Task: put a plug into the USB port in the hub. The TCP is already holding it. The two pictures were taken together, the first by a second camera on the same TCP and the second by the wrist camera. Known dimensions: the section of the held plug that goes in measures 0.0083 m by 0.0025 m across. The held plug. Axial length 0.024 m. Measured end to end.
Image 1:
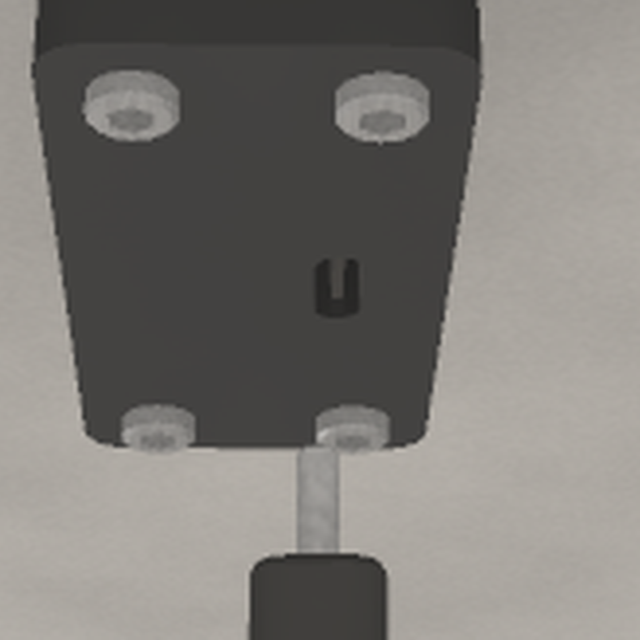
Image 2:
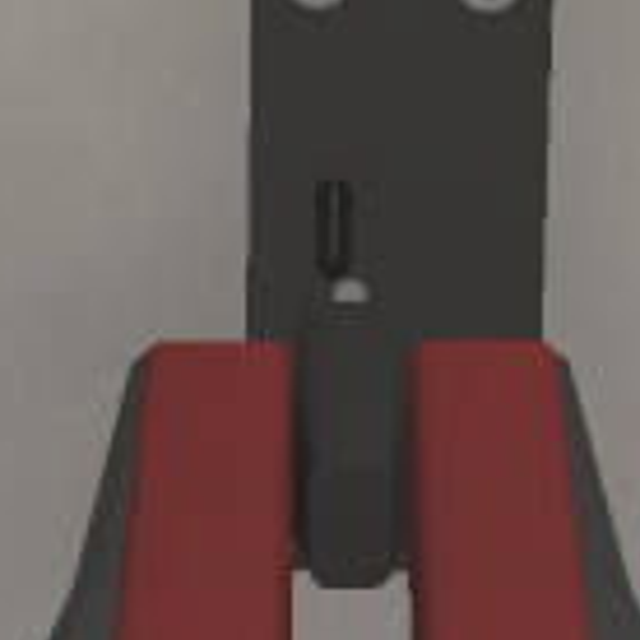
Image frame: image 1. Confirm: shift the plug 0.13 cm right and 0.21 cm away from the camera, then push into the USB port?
Yes. It's already straight, so go ahead.
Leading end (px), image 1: (318,468)
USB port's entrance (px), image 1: (338,288)
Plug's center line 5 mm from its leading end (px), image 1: (318,553)
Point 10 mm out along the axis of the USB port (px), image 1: (339,441)
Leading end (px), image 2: (350,329)
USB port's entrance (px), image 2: (333,229)
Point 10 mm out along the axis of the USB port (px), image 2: (332,288)
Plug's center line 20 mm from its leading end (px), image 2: (350,486)
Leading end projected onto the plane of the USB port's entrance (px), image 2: (349,252)
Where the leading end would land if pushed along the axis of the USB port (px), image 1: (317,274)
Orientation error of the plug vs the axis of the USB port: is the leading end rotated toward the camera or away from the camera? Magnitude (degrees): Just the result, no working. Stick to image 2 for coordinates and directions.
0°
